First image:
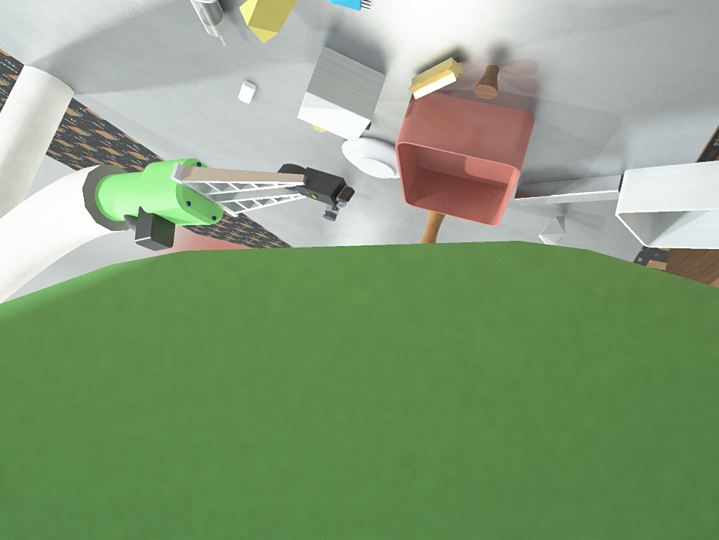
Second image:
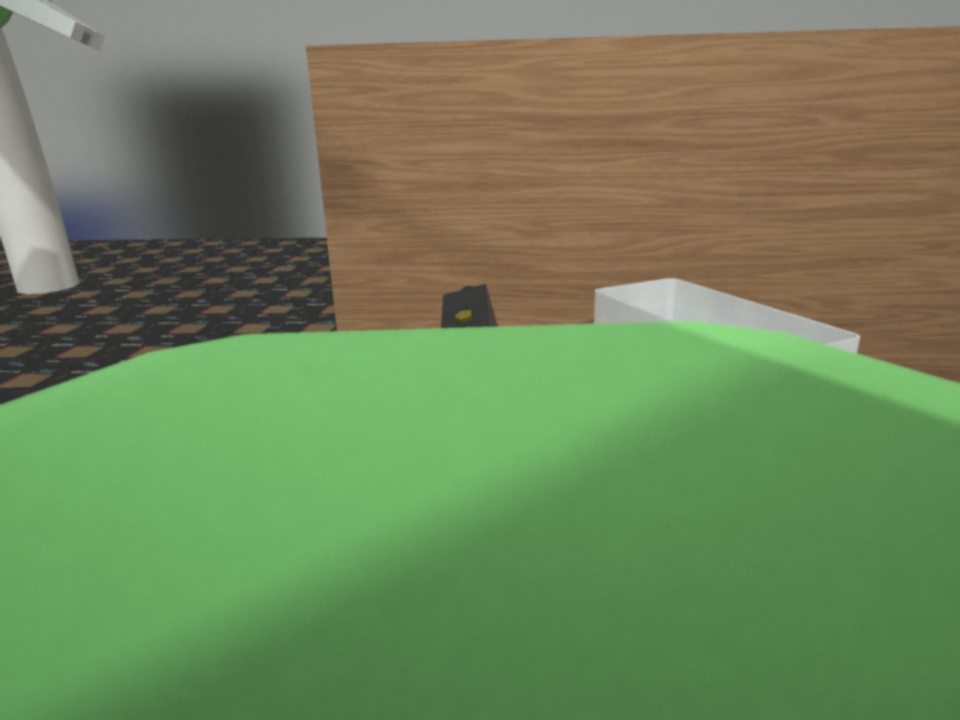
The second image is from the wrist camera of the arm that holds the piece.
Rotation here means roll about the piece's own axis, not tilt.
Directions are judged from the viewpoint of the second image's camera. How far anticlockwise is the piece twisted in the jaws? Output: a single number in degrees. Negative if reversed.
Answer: 13.9
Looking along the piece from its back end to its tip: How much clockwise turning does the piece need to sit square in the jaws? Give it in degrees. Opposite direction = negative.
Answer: 13.9
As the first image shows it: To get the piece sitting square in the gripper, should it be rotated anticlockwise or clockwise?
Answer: Anticlockwise
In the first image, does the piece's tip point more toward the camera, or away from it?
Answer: Toward
